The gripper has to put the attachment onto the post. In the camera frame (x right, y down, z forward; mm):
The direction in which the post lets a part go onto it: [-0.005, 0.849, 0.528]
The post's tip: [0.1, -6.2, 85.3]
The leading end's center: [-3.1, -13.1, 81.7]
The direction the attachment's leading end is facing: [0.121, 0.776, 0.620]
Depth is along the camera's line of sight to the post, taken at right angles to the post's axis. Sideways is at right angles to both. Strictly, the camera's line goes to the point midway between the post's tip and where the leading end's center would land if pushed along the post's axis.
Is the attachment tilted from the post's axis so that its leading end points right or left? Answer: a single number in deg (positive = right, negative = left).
+7.3

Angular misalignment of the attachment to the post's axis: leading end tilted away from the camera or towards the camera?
away

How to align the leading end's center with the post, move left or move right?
right

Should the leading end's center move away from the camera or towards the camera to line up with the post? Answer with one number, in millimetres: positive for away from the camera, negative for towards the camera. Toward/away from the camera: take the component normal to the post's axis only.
-1
